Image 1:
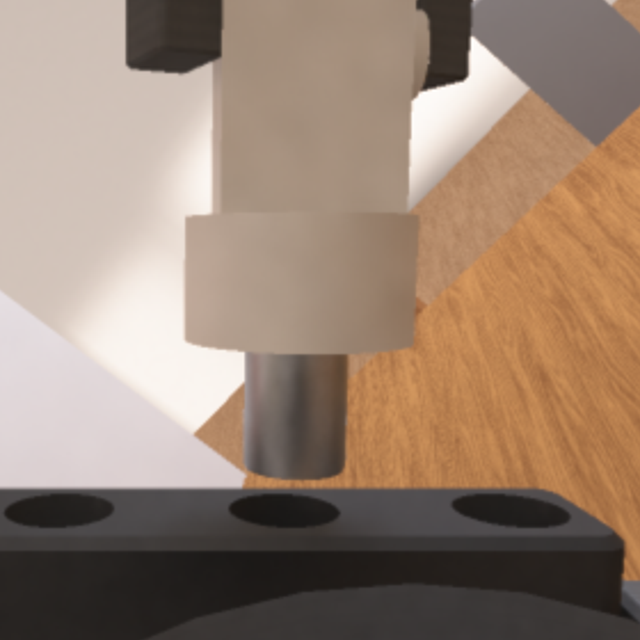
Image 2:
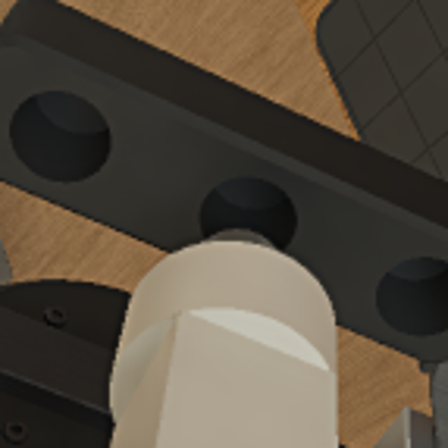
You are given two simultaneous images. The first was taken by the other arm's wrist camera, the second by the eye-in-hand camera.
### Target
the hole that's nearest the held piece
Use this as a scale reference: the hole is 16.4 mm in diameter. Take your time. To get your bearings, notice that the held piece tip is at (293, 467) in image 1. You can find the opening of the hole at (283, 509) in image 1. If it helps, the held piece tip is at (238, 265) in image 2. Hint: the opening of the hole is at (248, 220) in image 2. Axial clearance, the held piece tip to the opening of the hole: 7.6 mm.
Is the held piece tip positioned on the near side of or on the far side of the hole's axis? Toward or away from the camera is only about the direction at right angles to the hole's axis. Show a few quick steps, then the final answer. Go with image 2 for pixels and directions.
Image 2: tip at (238, 265), hole at (248, 220)
Image 1: tip at (293, 467), hole at (283, 509)
Let g be the gap along the axis, d the offset away from image 2's camera, and s the offset to the right in image 2
s ≈ -0.7 mm
In image 2 it looks 7.4 mm out along the axis: 0.51 g + 0.86 d = 7.4
In image 1 it looks 6.0 mm out along the axis: 0.95 g - 0.27 d + 0.14 s = 6.0
Solving: g = 7.6 mm, d = 4.1 mm
Answer: Far side
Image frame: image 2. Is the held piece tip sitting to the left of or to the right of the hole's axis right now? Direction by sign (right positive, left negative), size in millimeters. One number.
-0.7
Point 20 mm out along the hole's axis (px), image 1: (286, 376)
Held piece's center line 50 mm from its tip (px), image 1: (302, 103)
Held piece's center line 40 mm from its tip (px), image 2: (220, 425)
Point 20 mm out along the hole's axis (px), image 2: (240, 286)
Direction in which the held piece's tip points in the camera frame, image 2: [0.03, -0.52, 0.85]
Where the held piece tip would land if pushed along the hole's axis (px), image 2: (241, 241)
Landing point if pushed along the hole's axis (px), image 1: (292, 518)
